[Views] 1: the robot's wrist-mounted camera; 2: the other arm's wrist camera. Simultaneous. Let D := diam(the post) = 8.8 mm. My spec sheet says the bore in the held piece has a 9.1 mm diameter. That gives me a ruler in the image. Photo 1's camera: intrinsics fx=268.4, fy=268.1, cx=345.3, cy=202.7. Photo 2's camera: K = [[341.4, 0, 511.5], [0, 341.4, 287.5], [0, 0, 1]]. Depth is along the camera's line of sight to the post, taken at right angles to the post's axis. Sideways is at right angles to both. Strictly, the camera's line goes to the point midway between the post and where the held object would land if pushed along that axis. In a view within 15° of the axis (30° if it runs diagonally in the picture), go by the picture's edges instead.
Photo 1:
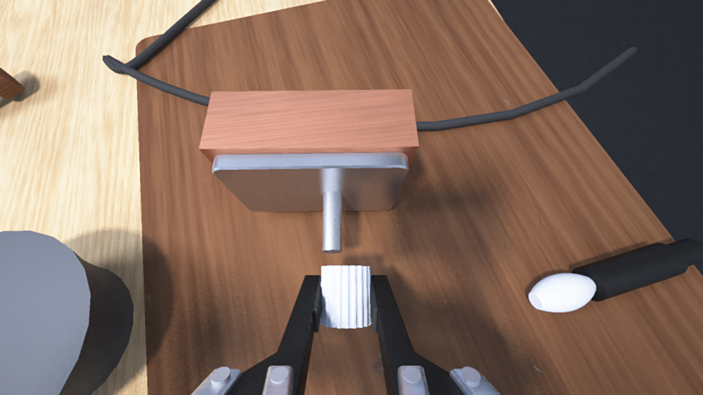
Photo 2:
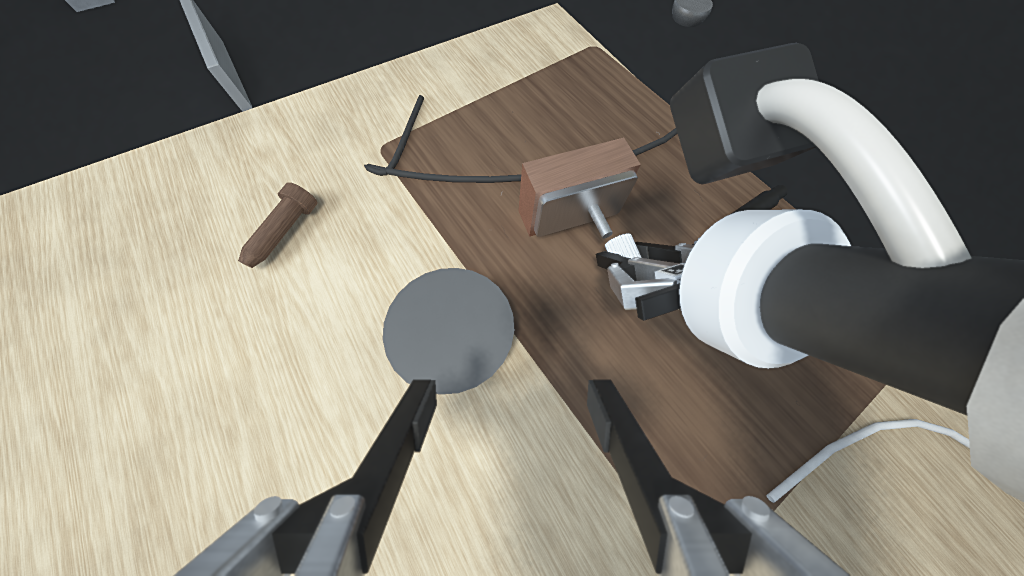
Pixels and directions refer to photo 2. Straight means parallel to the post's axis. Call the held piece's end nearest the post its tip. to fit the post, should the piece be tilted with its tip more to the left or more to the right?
left
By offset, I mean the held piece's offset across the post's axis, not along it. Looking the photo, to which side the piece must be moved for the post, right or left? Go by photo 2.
Left
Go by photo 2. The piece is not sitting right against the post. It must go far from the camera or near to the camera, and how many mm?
Near to the camera, by 3.1 mm.
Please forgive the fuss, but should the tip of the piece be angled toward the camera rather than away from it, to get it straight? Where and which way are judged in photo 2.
No
